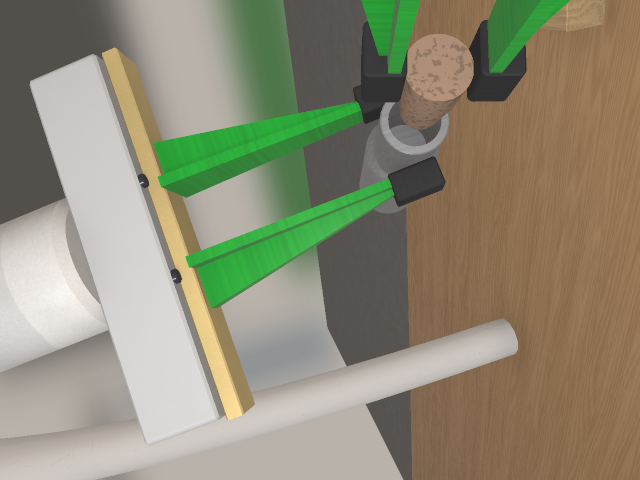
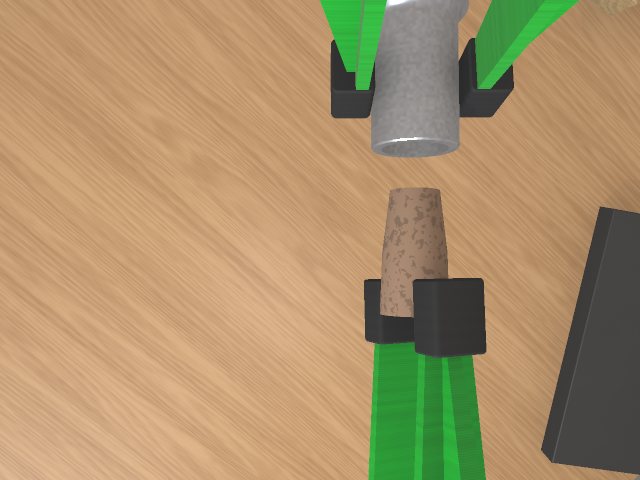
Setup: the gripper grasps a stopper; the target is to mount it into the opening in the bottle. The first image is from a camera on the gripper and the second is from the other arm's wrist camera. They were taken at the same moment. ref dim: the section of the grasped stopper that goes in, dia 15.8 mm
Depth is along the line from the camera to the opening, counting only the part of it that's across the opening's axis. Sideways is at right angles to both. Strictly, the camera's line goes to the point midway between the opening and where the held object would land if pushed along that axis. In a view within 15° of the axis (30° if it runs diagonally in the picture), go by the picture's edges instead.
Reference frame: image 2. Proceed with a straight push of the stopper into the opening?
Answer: Yes. It's lined up and straight, so slide it straight in.

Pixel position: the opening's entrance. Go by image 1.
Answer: (414, 120)

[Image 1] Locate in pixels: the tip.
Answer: (420, 109)

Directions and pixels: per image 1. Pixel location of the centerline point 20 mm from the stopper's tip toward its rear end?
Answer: (431, 83)

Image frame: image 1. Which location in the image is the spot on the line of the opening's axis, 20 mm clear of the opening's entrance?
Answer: (424, 96)

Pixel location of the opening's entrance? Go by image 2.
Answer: (414, 149)

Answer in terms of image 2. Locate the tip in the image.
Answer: (414, 190)

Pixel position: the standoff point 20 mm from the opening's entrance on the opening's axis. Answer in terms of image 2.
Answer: (415, 230)

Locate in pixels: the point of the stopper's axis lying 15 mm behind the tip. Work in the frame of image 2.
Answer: (414, 251)

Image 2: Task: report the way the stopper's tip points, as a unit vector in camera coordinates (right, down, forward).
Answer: [0.01, -1.00, 0.06]

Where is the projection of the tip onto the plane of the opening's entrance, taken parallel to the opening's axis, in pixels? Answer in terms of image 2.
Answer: (414, 149)

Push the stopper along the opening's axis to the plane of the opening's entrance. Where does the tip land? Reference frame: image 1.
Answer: (415, 120)
